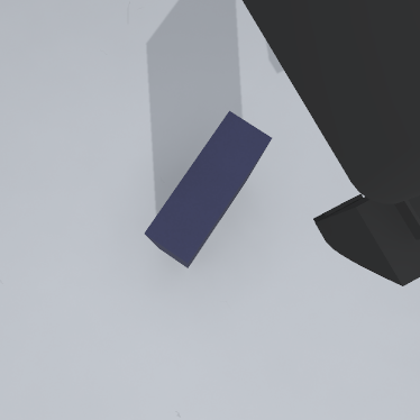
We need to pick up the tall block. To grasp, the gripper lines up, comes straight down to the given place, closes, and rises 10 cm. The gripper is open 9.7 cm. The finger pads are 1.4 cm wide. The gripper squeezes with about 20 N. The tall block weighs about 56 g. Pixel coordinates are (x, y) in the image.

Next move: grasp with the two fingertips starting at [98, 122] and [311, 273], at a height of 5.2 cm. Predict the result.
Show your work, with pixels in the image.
Way in: clear.
The fingers overlap it by 2.1 cm from their tips.
Width at the pads: 1.7 cm
Once gripped, the pads press on it head-on.
Weight: about 56 g
Center of mass: [205, 202], 0.1 cm horizontally from the middle of where it's gripped
The pads can hold that.
Answer: It's held firmly, and lifts cleanly.
